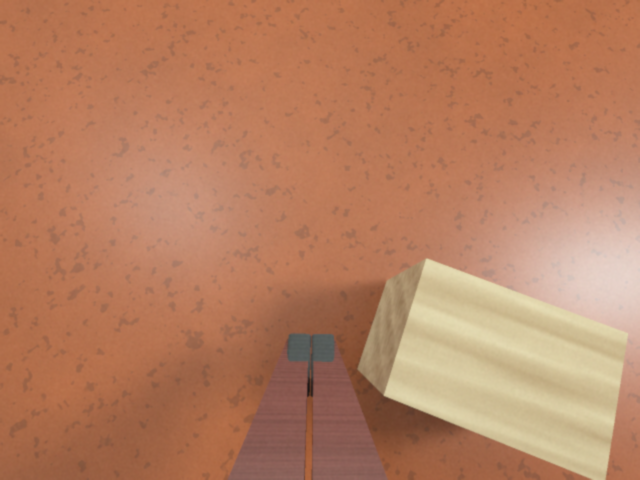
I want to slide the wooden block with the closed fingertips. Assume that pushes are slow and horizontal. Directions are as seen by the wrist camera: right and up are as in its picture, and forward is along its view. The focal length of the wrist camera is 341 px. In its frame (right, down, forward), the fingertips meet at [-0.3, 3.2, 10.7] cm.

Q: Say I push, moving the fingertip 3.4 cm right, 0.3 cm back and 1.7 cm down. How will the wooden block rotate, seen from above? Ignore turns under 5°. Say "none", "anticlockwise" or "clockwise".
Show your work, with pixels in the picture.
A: The push goes from [311, 342] to [421, 403].
In the picture, it goes mostly right.
The center of mass is at [466, 354]. Projected to the push's height, it's at [488, 359].
The push's line passes below the center of mass.
Pushing right, below the center of mass, turns it counterclockwise.
Answer: anticlockwise

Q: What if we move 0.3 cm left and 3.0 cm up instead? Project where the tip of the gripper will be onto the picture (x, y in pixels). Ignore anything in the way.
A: [303, 246]

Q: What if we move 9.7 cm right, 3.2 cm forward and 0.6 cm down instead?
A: [551, 332]

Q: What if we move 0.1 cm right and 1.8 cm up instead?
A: [313, 286]

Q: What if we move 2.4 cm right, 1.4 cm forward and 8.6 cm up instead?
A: [379, 89]
